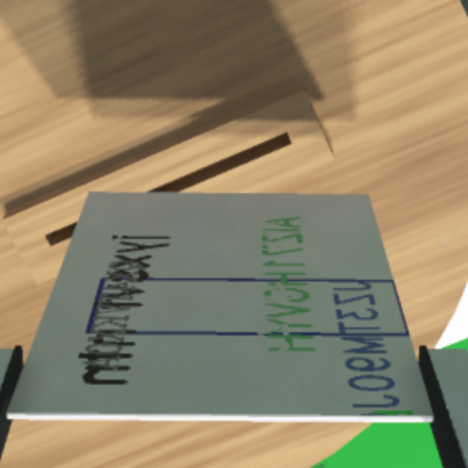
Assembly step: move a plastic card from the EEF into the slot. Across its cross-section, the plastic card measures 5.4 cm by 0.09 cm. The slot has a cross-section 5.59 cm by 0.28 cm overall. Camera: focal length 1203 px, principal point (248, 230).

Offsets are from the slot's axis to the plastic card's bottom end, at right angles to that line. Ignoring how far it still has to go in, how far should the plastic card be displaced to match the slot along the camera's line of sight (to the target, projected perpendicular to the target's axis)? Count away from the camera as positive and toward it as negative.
+6.8 mm

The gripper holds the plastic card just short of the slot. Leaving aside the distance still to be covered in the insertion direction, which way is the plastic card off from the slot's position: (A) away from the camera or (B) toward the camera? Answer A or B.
B

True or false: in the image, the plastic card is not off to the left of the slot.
True

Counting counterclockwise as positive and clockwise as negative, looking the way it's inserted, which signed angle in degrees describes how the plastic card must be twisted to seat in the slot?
24°

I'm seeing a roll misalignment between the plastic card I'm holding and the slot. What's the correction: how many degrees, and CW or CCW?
24° CCW

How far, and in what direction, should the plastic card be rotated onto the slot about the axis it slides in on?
24 degrees counterclockwise
